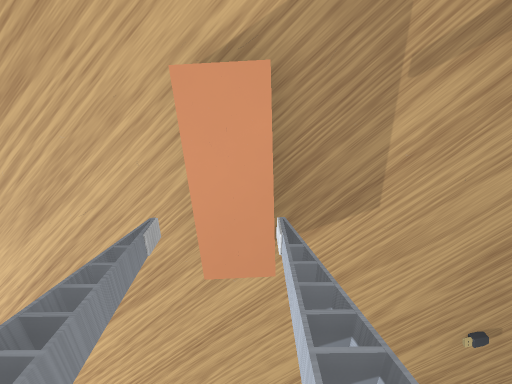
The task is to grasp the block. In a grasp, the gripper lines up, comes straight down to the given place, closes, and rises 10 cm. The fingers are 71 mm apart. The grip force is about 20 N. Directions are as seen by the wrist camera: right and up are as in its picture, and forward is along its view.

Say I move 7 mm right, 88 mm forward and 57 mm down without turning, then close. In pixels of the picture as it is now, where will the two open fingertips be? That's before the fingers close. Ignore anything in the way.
(202, 273) and (276, 272)

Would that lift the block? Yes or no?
No

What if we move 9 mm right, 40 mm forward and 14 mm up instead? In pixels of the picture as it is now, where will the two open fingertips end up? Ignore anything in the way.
(191, 202) and (283, 201)

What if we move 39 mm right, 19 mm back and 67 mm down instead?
(218, 358) and (352, 357)
